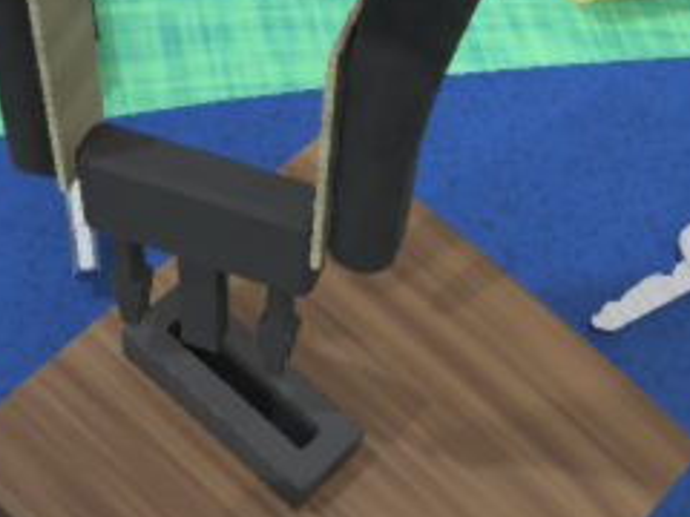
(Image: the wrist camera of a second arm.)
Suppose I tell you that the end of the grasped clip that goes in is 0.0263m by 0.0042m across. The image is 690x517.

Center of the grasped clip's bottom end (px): (205, 337)
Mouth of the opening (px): (243, 378)
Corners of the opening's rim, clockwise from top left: (164, 329), (187, 309), (323, 430), (301, 451)
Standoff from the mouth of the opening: 8.7 mm
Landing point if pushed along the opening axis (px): (201, 366)

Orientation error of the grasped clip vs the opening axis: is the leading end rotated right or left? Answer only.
Right

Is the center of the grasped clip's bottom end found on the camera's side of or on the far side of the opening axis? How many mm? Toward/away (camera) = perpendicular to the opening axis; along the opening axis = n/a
Far side, 0.8 mm

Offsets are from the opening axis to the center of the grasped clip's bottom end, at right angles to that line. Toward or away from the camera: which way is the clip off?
Away from the camera

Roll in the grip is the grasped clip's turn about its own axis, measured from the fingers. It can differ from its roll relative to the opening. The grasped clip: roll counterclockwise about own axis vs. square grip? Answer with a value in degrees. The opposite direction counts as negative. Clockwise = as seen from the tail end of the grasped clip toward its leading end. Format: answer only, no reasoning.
-1

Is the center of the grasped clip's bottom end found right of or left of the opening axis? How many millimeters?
Left, 6.2 mm

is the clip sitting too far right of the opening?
no

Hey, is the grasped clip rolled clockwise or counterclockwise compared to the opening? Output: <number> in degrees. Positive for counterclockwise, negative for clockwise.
20

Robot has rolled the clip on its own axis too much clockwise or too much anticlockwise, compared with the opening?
anticlockwise

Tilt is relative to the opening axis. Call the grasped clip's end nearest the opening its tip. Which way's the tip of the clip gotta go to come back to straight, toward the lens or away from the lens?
Away

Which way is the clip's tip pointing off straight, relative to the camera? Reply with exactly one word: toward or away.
toward
